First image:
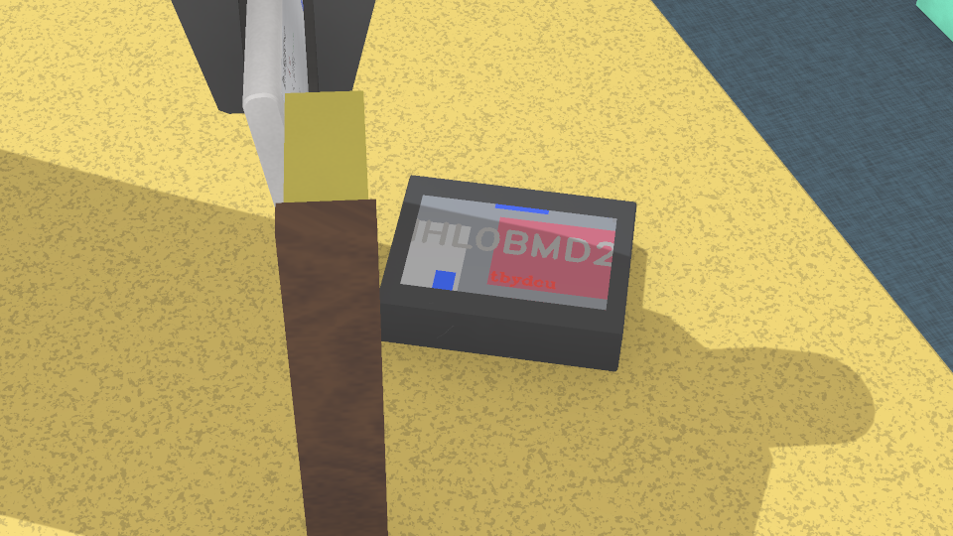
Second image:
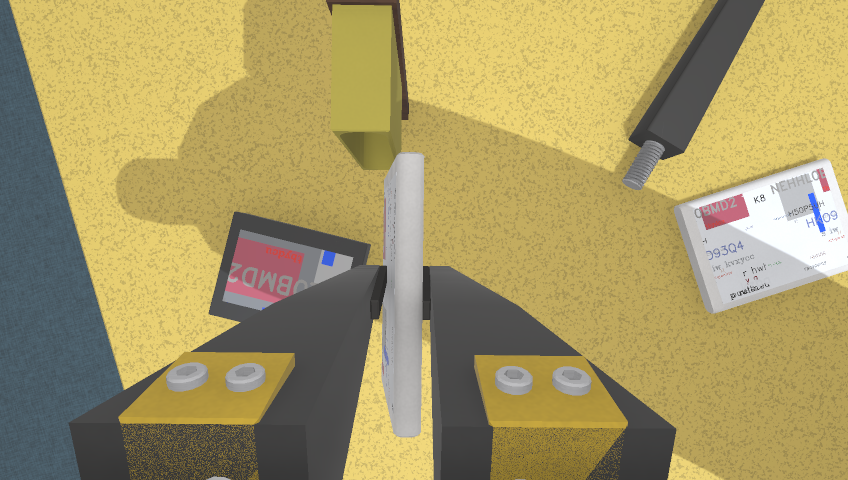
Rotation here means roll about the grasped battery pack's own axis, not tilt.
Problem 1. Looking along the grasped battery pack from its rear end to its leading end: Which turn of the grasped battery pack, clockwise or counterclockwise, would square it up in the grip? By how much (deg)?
Counterclockwise, 8.6°
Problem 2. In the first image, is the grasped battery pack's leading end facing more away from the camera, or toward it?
Toward
